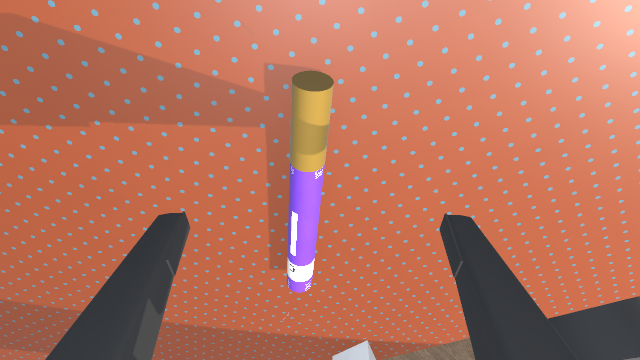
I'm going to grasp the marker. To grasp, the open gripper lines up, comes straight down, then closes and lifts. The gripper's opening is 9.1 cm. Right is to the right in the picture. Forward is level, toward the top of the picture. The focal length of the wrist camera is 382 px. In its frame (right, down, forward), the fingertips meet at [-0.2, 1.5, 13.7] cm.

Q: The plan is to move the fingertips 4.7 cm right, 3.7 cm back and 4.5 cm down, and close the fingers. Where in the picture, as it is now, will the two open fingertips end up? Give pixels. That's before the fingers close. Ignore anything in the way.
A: [319, 200] and [496, 201]

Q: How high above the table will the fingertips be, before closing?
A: 0.6 cm

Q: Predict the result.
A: A finger hits the marker on the way in.
